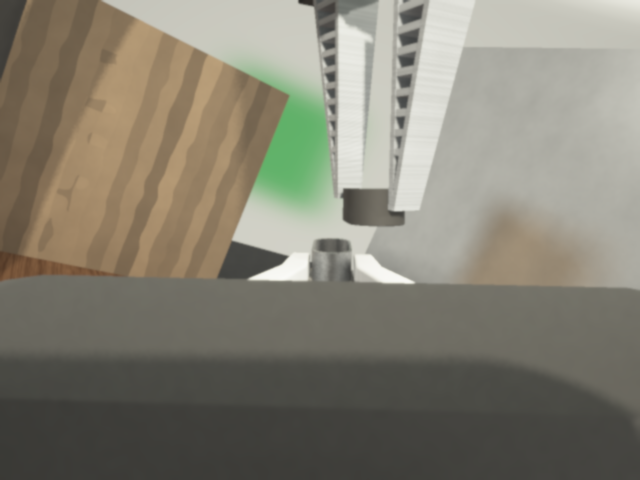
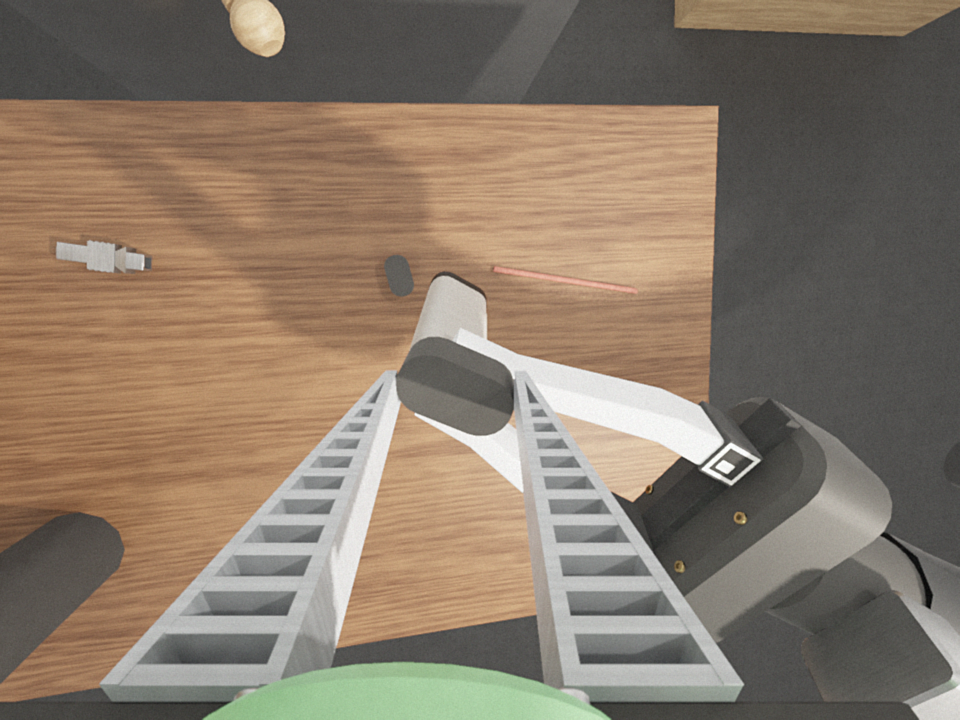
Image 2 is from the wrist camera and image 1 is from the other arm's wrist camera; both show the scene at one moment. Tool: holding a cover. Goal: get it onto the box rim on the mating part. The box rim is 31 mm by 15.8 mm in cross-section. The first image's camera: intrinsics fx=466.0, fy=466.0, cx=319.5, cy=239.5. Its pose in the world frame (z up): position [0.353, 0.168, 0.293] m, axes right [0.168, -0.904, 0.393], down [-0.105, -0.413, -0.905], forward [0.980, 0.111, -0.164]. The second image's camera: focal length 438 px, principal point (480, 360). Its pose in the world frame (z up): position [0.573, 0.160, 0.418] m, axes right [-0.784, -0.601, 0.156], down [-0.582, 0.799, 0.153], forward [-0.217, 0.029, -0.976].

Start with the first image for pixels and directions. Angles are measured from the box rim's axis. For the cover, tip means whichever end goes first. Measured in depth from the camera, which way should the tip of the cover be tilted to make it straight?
Away from the camera
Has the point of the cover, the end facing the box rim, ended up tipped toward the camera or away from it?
Toward the camera
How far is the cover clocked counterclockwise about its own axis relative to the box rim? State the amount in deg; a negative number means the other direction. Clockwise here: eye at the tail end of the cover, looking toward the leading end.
7
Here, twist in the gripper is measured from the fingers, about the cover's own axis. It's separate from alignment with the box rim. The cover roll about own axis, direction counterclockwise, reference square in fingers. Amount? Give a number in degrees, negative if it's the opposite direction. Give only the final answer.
-23
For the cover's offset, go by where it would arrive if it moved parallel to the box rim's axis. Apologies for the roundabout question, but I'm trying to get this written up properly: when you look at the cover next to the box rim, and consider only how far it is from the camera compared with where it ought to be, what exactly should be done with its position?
Move it closer to the camera
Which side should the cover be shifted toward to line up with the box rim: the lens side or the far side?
the lens side
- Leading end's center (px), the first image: (372, 222)
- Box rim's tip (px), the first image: (331, 245)
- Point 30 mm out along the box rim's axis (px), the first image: (333, 171)
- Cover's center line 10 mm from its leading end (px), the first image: (372, 197)
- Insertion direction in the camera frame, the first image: [-0.01, 0.98, 0.19]
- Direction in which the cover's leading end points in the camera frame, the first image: [-0.01, 0.99, 0.12]
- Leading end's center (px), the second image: (459, 375)
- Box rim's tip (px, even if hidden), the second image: (442, 396)
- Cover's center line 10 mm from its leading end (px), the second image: (456, 391)
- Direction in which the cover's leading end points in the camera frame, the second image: [0.08, -0.46, 0.89]
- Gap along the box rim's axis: 9.5 mm
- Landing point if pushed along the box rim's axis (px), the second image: (461, 361)
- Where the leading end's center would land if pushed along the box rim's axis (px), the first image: (371, 245)
